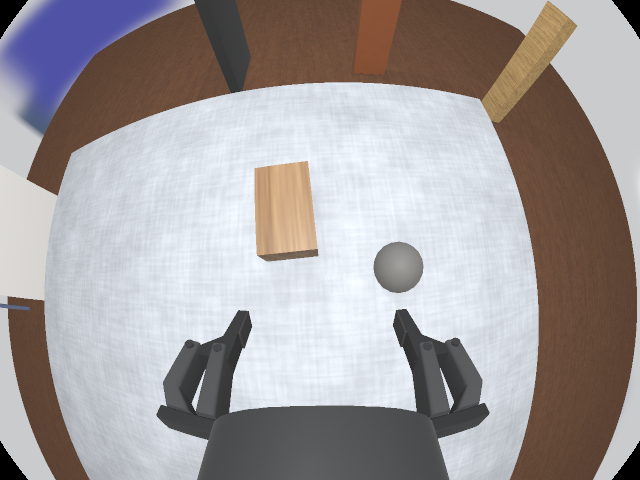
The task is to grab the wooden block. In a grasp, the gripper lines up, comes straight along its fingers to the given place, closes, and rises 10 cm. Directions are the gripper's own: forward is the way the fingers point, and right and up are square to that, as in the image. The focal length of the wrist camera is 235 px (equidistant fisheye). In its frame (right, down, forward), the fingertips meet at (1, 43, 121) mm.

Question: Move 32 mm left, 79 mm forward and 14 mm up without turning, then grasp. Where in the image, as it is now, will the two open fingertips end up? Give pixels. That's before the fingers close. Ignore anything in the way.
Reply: (236, 241) and (330, 240)

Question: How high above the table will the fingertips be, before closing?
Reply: 34 mm

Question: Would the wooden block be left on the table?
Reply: No
